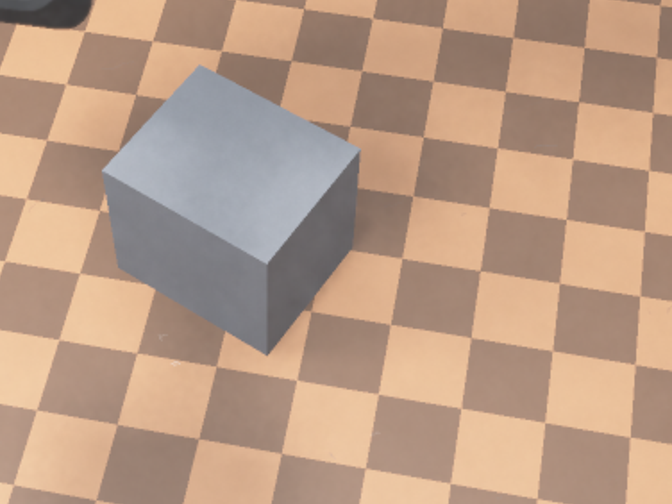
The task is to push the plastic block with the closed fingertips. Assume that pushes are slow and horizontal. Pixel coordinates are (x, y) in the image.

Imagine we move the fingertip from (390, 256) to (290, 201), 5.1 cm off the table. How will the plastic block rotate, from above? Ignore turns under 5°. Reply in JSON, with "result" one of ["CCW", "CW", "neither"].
{"result": "neither"}
